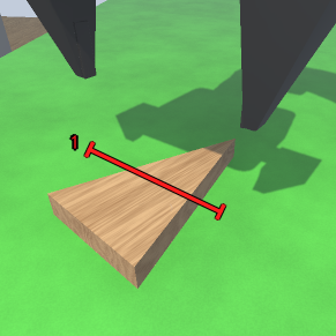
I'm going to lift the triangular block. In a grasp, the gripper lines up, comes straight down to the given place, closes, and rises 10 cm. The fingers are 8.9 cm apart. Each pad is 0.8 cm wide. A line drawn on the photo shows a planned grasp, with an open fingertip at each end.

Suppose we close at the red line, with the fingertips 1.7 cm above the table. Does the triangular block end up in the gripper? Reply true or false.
false
